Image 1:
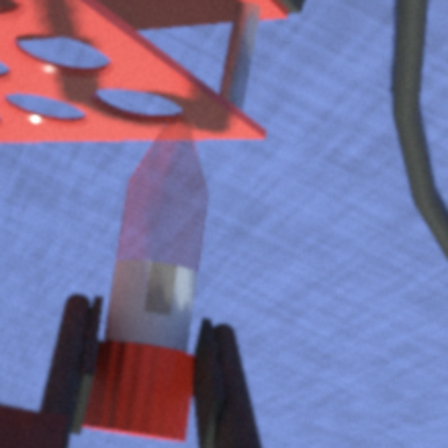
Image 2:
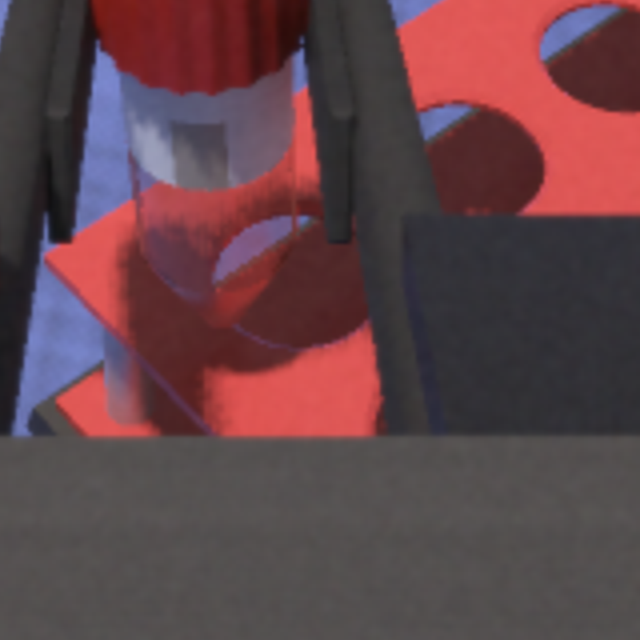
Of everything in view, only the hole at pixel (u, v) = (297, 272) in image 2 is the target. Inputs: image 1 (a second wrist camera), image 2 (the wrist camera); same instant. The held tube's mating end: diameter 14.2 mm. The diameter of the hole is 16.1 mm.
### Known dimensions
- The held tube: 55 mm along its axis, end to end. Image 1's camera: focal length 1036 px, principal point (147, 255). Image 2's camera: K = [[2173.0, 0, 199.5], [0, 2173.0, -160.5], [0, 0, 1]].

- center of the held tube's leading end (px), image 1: (178, 120)
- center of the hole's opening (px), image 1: (137, 107)
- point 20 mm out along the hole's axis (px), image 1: (116, 213)
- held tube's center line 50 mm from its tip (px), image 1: (136, 406)
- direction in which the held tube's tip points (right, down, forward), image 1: [0.14, -0.97, 0.19]
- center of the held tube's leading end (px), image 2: (222, 312)
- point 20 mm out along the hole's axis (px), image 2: (304, 134)
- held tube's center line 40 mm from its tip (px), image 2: (202, 15)
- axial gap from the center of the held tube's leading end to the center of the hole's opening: 2.9 mm
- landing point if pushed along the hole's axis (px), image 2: (222, 331)
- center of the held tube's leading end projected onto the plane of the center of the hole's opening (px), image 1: (181, 104)

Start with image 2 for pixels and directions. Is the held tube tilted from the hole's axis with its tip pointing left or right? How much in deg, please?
right, 3°

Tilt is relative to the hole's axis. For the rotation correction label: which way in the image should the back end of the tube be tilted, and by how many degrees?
Right, 3°

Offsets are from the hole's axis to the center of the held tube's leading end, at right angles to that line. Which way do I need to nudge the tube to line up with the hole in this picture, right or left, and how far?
Right, 6.9 mm

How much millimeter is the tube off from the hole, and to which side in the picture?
6.9 mm to the left

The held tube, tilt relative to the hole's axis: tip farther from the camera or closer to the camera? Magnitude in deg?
farther, 1°

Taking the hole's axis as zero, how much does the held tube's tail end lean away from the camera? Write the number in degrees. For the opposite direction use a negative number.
-1

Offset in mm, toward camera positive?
7.1 mm

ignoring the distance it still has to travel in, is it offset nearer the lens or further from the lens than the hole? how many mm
nearer the lens, 7.1 mm
